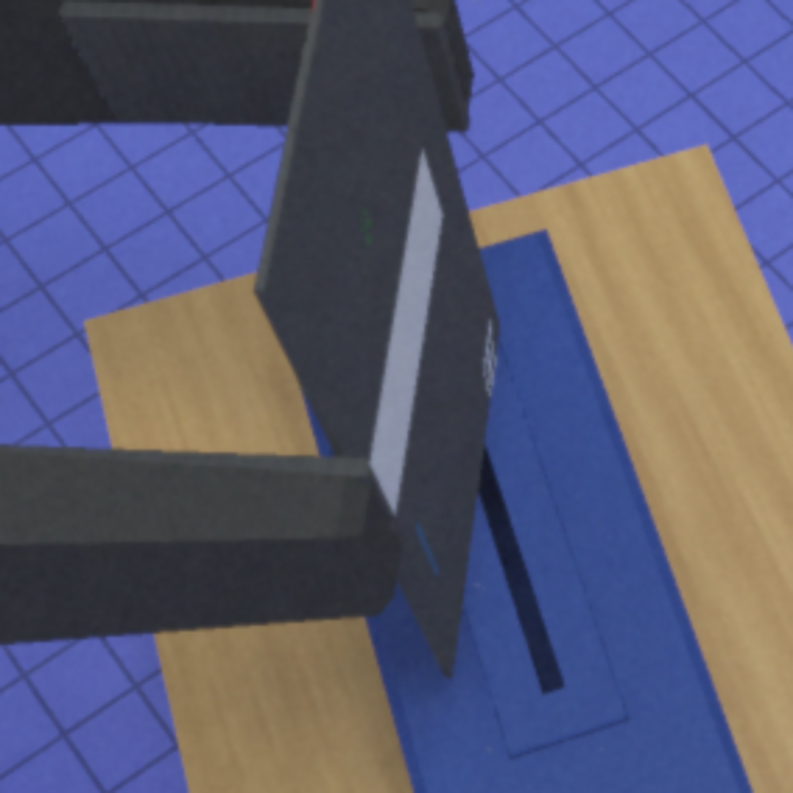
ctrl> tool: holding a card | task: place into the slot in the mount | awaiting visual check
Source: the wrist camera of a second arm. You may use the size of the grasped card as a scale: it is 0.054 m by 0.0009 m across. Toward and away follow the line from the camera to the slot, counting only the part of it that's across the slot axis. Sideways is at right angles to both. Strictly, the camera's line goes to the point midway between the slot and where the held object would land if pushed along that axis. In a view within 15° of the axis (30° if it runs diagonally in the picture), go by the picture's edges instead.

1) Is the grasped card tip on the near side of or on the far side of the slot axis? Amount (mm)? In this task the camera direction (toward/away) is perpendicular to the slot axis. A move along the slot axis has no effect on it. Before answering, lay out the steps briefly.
Leading end at (474, 494), slot at (497, 516)
Gap along the axis ≈ 10.5 mm
Pushed straight in, it lands at (487, 529)
Its miss has a component of 9.2 px to the near side
Scale that way ≈ 6.25 px/mm
Offset = 9.2 / 6.25 = 1.5 mm
So: near side, 1.5 mm
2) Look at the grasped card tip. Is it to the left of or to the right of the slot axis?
left
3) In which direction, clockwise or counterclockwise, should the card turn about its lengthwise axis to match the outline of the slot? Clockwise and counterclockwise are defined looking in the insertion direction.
counterclockwise
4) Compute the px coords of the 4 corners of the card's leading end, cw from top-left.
(493, 334), (499, 334), (454, 669), (447, 669)
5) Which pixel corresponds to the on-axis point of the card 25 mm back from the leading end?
(439, 397)
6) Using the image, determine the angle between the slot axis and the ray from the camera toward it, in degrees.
29°
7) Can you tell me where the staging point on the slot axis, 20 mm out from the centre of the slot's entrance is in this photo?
(473, 445)
